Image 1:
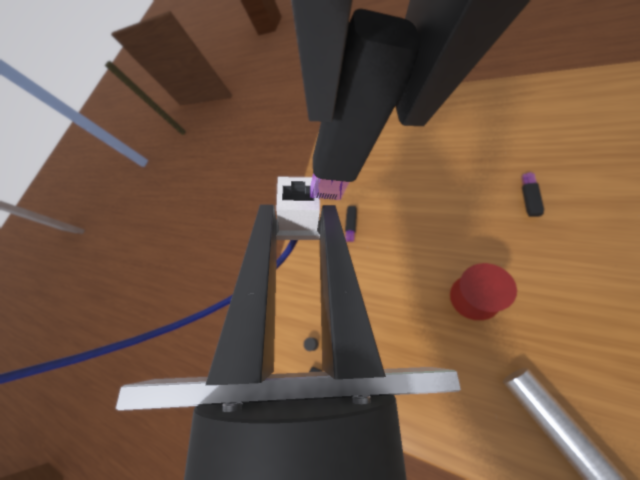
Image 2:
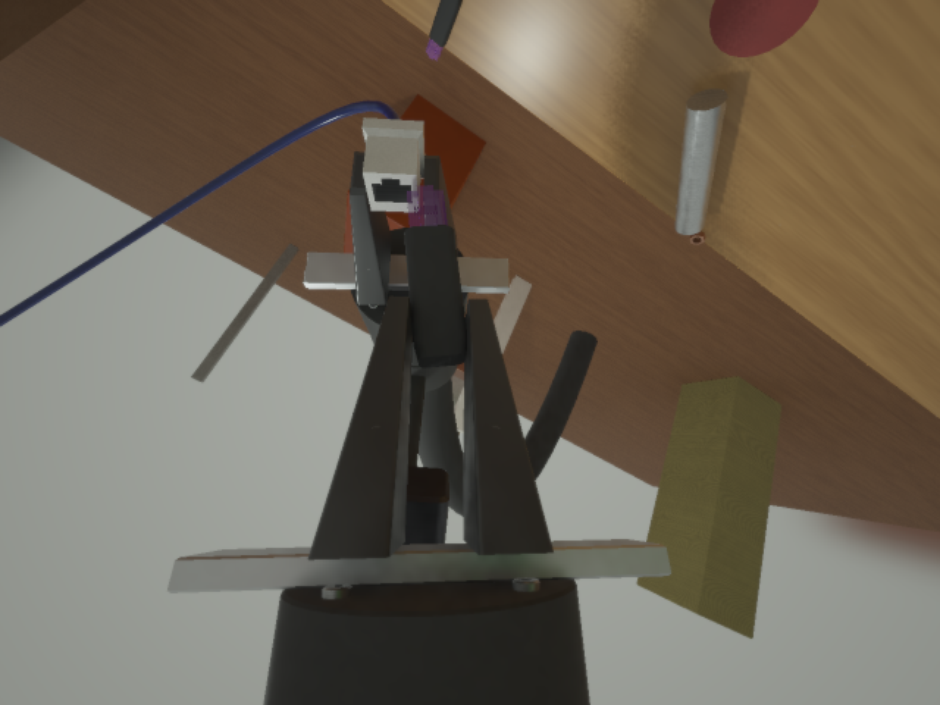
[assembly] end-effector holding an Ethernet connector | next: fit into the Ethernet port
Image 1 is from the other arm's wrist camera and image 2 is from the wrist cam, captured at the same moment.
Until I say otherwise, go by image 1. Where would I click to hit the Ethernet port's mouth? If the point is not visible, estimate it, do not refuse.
(298, 193)
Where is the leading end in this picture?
(325, 191)
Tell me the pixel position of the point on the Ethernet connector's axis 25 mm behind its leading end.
(342, 145)
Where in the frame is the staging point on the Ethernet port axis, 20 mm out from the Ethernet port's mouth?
(298, 154)
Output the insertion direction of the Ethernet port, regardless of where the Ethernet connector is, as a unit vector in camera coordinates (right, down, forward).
[-0.08, 0.45, 0.89]
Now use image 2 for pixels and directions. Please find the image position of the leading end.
(425, 197)
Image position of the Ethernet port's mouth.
(392, 193)
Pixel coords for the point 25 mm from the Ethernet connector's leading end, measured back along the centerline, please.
(432, 264)
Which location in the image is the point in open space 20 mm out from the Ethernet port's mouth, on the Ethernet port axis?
(388, 243)
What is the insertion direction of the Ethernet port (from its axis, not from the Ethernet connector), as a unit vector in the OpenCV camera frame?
[-0.02, -0.92, 0.39]
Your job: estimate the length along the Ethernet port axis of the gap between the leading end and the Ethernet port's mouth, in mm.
1.0
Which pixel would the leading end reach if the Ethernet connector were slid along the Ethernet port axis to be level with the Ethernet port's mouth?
(425, 195)
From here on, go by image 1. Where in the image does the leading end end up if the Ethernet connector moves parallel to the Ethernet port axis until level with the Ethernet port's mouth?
(325, 193)
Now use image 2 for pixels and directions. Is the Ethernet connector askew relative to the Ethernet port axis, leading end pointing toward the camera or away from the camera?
toward
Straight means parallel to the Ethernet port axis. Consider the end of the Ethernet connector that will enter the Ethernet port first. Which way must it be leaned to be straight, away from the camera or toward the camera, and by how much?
Away from the camera, 3°
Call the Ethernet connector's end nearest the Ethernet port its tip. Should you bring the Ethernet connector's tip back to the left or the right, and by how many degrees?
The right, 7°
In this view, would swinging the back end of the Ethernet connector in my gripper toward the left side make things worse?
No
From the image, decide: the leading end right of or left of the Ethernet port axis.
right
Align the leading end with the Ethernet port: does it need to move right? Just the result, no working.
no
